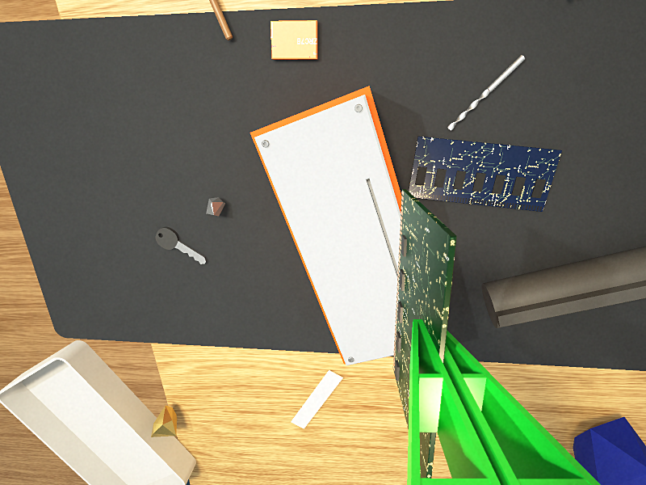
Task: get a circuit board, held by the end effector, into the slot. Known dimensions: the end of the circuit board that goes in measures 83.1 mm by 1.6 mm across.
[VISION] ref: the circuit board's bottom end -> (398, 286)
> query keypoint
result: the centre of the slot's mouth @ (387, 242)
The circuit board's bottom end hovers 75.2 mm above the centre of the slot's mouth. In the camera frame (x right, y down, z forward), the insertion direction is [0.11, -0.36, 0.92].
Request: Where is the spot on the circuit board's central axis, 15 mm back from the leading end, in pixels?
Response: (405, 302)
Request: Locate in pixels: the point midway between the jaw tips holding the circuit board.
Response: (422, 341)
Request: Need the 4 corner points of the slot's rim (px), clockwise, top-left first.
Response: (366, 182), (370, 181), (406, 296), (403, 297)
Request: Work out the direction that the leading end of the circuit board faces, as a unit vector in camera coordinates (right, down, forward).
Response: [0.02, -0.33, 0.94]
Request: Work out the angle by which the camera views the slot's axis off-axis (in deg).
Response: 20
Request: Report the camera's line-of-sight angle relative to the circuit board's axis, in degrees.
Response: 27
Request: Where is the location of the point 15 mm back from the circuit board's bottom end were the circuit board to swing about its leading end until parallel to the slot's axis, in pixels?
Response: (401, 303)
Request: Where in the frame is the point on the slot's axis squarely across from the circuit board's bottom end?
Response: (396, 302)
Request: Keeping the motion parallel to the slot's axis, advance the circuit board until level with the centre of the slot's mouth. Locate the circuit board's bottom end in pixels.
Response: (389, 230)
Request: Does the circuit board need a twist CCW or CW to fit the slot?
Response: It needs a 19° twist CCW.
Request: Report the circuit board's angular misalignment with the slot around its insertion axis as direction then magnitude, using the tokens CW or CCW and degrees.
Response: CW 19
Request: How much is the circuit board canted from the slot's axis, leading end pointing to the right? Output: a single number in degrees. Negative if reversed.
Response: -6
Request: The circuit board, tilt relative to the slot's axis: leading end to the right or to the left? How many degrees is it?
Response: 6 deg left
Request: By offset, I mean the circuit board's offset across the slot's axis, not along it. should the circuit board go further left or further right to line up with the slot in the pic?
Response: further left
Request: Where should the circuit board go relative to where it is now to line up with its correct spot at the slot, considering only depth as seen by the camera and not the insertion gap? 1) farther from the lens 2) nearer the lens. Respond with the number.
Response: 1
